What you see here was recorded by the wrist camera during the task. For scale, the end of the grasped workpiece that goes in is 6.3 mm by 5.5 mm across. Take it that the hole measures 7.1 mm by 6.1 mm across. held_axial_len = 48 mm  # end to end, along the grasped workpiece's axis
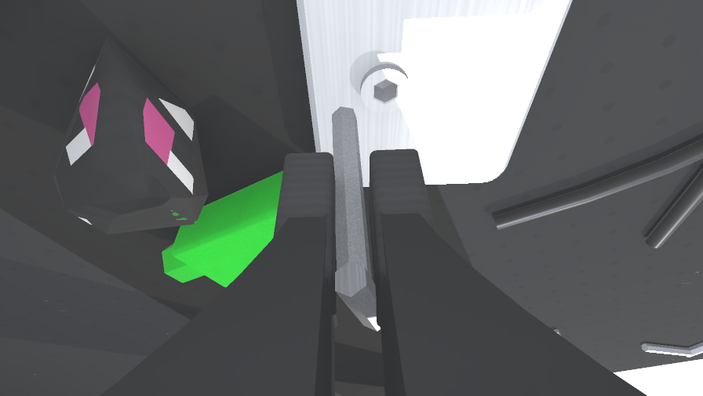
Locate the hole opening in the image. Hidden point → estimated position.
(385, 92)
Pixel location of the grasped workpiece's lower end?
(344, 115)
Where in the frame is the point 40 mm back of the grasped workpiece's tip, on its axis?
(353, 259)
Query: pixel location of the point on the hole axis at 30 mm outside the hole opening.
(397, 166)
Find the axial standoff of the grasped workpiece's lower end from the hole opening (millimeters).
12.2 mm
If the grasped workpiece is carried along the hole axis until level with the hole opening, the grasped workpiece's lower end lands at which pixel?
(343, 89)
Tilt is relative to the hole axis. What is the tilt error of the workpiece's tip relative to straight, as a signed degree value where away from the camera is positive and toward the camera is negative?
-5°
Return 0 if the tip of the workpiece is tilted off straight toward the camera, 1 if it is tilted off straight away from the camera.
0
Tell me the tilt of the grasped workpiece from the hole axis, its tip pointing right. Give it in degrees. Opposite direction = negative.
-1
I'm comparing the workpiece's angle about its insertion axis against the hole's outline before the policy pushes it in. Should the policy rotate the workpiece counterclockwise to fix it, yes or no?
No.
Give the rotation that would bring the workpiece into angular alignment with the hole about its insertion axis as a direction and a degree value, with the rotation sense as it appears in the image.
clockwise 15 deg
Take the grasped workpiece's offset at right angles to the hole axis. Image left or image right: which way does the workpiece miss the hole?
Image left
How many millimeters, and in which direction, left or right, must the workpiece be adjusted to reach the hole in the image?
11.2 mm, right
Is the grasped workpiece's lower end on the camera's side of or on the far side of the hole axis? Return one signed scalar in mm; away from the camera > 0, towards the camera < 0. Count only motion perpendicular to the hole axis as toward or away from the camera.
-2.3
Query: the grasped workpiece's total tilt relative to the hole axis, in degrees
5°
